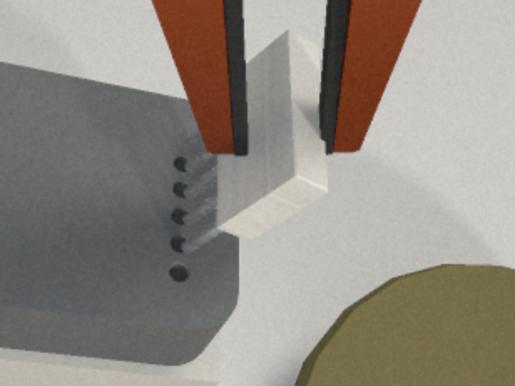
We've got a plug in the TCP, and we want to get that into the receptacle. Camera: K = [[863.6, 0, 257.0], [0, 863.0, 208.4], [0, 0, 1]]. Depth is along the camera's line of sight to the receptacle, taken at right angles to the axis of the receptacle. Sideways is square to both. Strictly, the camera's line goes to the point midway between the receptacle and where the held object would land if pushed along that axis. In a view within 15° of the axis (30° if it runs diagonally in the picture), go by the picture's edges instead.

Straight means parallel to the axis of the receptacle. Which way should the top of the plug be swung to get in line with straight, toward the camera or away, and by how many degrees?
Toward the camera, 8°

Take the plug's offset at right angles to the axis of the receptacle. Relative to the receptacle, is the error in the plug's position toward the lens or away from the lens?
Away from the lens

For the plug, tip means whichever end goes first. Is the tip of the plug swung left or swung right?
It's swung left.
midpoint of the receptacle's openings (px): (181, 215)
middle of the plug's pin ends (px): (188, 193)
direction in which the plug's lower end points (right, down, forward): [-0.64, 0.42, 0.65]

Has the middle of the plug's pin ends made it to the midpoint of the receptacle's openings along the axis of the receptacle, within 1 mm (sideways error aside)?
yes
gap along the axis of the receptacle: 0.1 cm
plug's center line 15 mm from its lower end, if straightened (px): (215, 142)
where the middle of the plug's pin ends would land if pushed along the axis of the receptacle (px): (187, 195)
